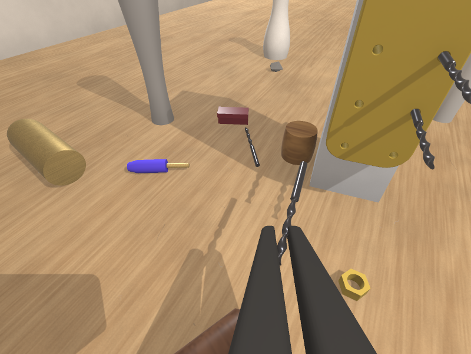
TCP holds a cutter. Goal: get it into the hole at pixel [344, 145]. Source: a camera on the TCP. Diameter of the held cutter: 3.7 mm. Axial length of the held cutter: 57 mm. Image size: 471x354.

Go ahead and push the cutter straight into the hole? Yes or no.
No. Move the cutter 19 mm right and 6 mm to the far side. Then guide it straight in.
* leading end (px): [303, 163]
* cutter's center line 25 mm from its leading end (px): [294, 198]
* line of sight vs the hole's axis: 33°
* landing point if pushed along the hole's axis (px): [312, 133]
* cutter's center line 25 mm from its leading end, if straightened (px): [294, 197]
